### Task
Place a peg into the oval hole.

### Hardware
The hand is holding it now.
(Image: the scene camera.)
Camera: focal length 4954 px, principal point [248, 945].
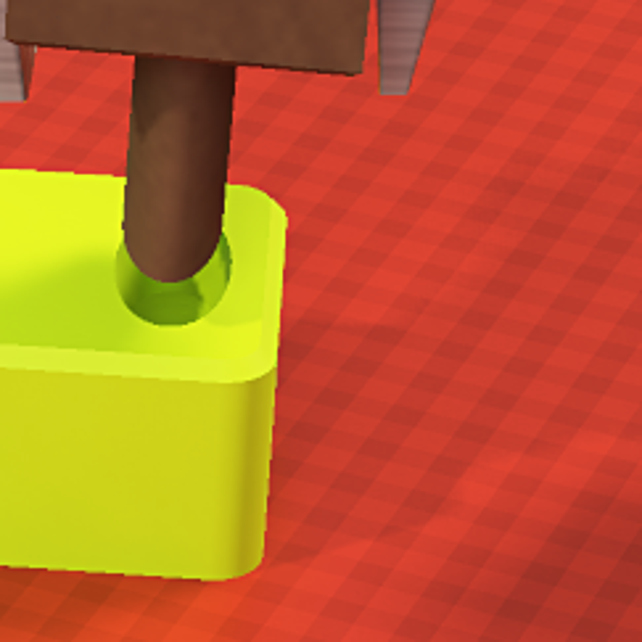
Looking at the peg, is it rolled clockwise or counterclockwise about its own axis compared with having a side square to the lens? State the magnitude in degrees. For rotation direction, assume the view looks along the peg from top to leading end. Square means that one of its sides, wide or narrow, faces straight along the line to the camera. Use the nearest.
clockwise, 1°

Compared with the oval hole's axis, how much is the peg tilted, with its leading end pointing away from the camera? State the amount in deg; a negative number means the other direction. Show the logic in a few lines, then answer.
Leading end at [172, 220]
20 mm back along its center line: [187, 43]
If it were straight, that would be at [182, 38]
The difference has a component of 4.9 px towards the camera
At about 4.43 px/mm, that's 4.9 / 4.43 = 1.1 mm
Its top leans asin(1.1 / 20) = 3° that way, so its leading end points away from the camera
Answer: 3

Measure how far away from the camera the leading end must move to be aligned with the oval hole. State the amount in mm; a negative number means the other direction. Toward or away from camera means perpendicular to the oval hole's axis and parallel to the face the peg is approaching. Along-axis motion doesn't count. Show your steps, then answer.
Leading end at [172, 220], oval hole at [173, 265]
Gap along the axis ≈ 7.4 mm
Pushed straight in, it lands at [169, 285]
Its miss has a component of 20.5 px towards the camera
Scale that way ≈ 4.65 px/mm
Offset = 20.5 / 4.65 = 4.4 mm
Answer: 4.4

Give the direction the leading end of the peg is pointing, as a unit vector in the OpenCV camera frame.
[-0.08, 0.78, 0.63]

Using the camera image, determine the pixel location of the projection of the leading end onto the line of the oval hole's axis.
[176, 200]
